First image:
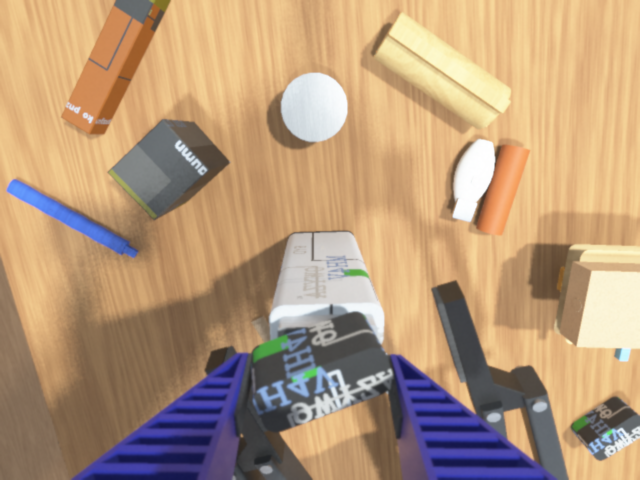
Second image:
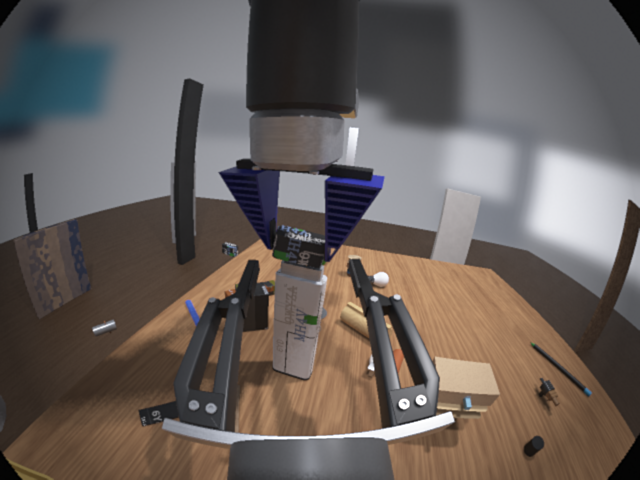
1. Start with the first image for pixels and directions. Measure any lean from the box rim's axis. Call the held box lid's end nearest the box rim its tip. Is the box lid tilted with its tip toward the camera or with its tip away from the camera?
It's tilted 7.2° with its tip toward the camera.

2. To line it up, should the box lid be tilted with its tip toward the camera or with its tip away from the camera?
Tilt it 7.2° with its tip away from the camera.

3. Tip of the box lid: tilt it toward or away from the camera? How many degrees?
Away, 7.2°

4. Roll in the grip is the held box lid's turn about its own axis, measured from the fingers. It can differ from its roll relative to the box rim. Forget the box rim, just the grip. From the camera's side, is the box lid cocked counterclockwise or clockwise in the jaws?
counterclockwise

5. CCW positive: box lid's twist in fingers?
+16.9°

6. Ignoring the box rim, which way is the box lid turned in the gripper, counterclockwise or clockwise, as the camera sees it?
It's turned counterclockwise in the gripper.

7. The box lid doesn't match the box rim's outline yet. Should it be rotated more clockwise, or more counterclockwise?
It should be rotated more clockwise.

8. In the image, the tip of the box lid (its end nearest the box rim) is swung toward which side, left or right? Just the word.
left

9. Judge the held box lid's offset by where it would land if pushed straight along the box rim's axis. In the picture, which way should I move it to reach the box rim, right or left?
right
